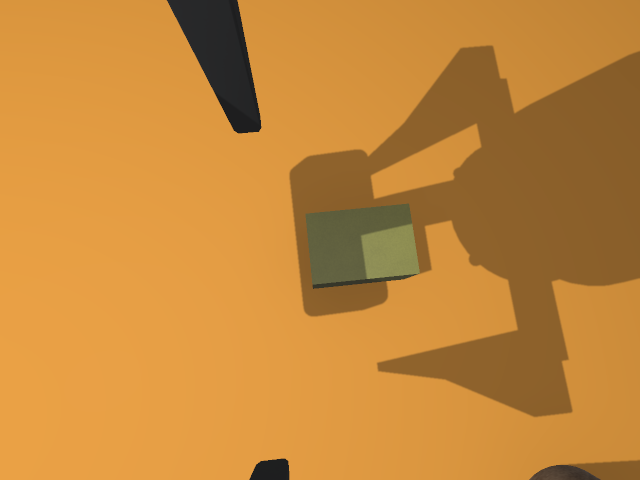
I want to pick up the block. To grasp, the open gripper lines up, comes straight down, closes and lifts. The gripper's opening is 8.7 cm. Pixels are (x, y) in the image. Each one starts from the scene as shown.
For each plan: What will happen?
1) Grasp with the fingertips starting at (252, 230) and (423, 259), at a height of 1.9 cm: It's held firmly, and lifts cleanly.
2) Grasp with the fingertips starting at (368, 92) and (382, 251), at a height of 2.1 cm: A finger hits the block on the way in.
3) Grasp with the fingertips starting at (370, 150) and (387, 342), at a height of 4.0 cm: The fingers miss it, and close on air.
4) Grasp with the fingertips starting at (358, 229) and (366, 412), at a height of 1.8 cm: A finger hits the block on the way in.
